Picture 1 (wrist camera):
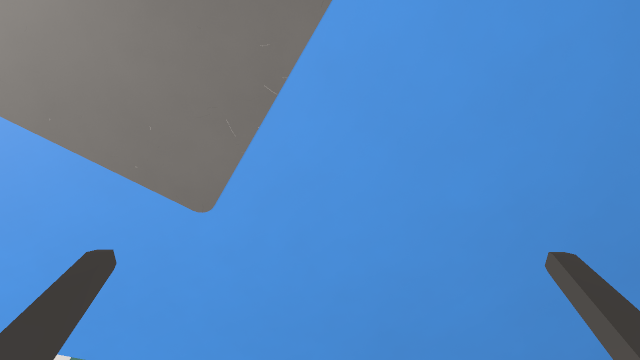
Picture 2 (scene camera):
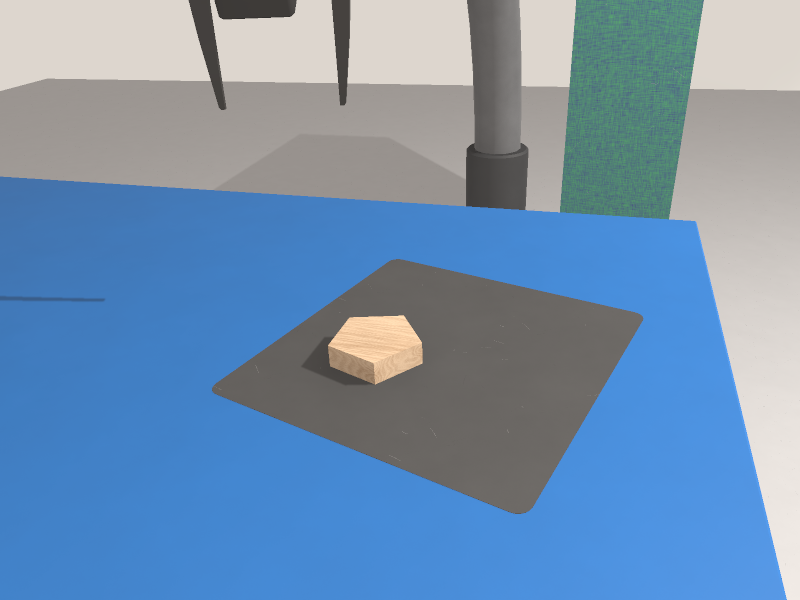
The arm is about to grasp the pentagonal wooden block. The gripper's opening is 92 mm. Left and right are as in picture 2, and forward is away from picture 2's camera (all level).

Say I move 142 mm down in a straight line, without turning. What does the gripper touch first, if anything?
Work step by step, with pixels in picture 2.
Path of the gripper's tip: (282, 107) to (302, 267)
Height above the table: 180 mm to 39 mm
Nothing is in the way.
Answer: Nothing
